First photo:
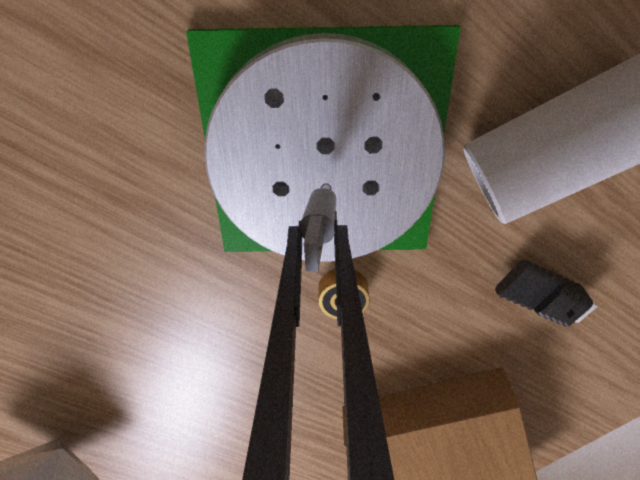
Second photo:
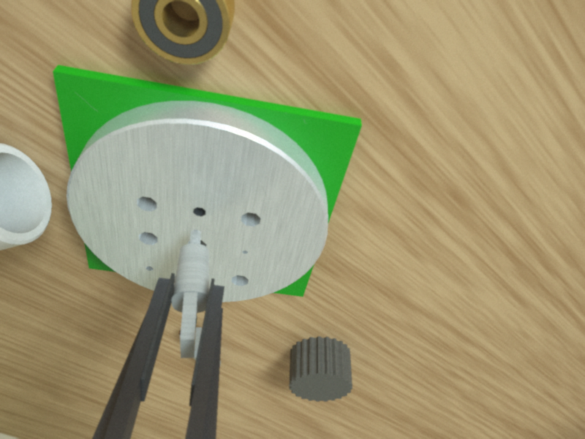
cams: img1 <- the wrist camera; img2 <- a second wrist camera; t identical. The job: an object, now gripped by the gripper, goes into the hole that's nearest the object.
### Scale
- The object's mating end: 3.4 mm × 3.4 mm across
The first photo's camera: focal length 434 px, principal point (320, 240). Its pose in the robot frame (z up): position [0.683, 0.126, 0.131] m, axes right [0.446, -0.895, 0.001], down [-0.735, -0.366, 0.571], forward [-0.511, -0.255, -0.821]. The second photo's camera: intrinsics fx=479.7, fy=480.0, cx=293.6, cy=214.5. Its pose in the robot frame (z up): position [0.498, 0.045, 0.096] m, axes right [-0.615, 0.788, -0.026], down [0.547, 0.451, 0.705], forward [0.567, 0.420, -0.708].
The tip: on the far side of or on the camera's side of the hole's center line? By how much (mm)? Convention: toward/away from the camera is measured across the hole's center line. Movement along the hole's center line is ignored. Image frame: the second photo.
Far side, 4 mm
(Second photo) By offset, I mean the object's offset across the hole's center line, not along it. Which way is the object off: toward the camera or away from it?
Away from the camera, 4 mm.
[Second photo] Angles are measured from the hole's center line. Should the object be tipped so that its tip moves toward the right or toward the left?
Its tip should move toward the right.
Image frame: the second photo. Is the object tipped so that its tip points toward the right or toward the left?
Its tip points toward the left.
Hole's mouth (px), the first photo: (325, 188)
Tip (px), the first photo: (326, 188)
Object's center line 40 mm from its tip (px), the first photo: (312, 251)
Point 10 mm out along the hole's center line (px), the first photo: (326, 201)
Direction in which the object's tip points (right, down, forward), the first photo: [0.11, -0.57, 0.81]
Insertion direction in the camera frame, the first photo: [0.00, -0.57, 0.82]
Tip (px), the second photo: (195, 232)
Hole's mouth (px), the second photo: (199, 211)
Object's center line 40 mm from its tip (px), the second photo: (188, 338)
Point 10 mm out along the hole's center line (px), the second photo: (194, 233)
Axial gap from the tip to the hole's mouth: 7 mm
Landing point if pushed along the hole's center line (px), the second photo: (199, 219)
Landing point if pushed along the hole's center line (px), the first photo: (325, 180)
